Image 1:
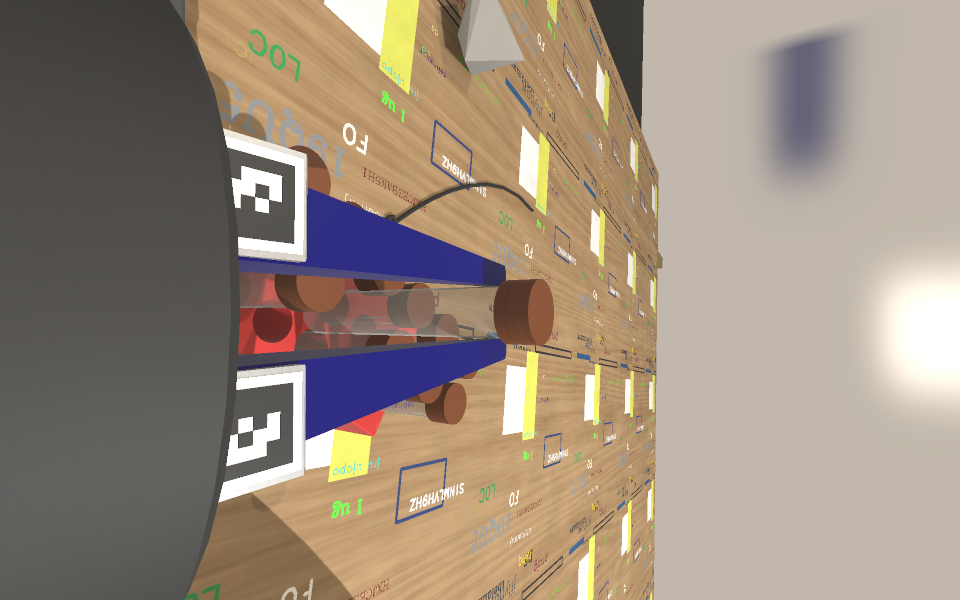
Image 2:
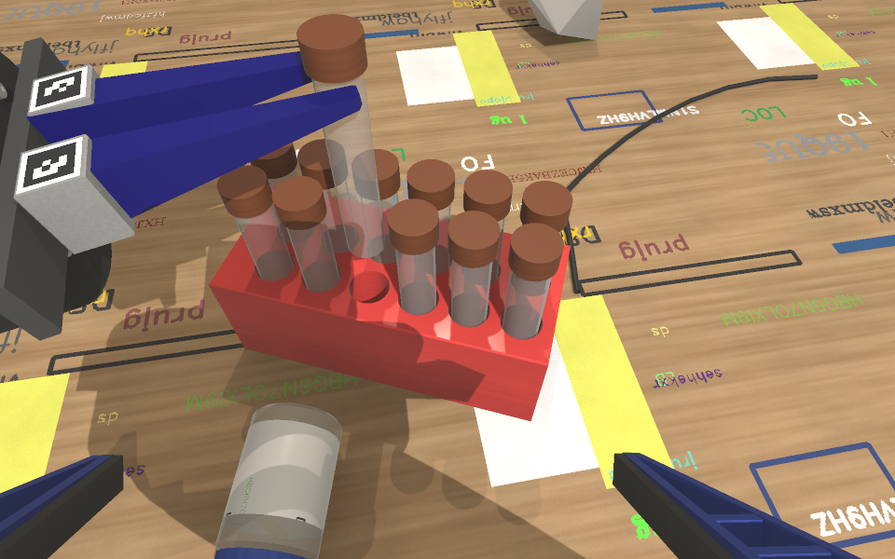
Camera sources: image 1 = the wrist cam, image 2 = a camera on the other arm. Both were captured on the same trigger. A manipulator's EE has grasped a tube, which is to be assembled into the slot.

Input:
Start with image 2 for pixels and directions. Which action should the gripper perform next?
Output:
Shift the tube 2.1 mm left and 3.4 mm toward the camera. Then slide it straight in.
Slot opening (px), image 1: [273, 320]
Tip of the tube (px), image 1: [318, 312]
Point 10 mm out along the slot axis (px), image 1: [289, 321]
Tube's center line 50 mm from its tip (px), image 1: [424, 312]
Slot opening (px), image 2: [369, 286]
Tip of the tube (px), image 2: [367, 244]
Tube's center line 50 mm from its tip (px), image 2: [350, 146]
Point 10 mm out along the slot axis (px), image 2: [366, 272]
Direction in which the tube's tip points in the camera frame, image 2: [-0.01, 0.60, 0.80]
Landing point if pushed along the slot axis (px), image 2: [372, 279]
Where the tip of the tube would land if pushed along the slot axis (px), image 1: [279, 313]
